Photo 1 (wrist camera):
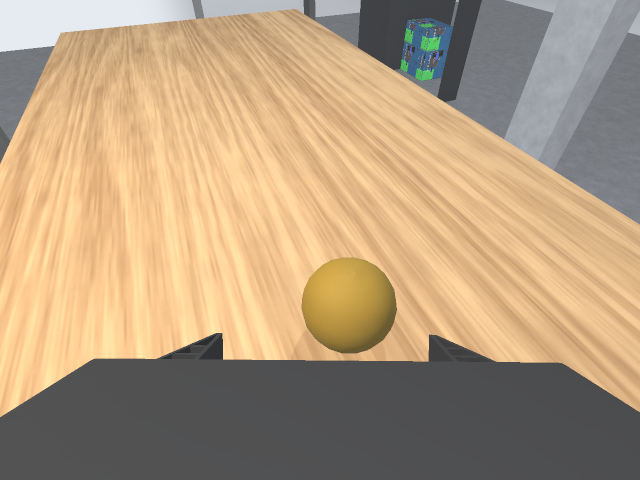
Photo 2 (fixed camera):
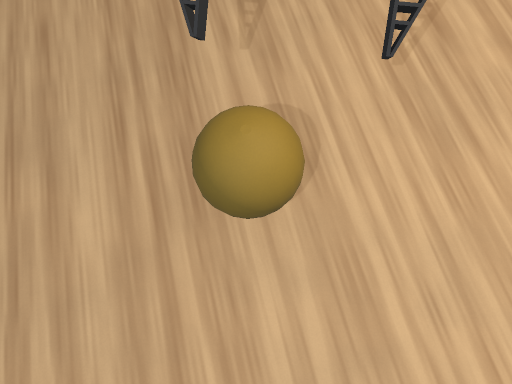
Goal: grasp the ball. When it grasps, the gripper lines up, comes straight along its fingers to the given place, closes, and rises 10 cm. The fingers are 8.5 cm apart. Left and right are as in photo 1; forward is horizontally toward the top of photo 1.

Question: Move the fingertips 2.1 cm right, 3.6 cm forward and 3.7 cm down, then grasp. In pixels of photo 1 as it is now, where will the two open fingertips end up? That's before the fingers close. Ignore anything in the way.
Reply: [286, 325] and [438, 326]

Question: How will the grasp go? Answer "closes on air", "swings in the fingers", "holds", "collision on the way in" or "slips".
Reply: holds

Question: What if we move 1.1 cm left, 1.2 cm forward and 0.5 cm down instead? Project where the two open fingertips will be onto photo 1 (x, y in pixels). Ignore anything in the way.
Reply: [205, 334] and [394, 336]

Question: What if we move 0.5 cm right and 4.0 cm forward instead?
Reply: [249, 278] and [421, 279]

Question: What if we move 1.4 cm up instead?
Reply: [215, 334] and [436, 336]

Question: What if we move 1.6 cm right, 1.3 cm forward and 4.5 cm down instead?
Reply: [275, 371] and [436, 372]
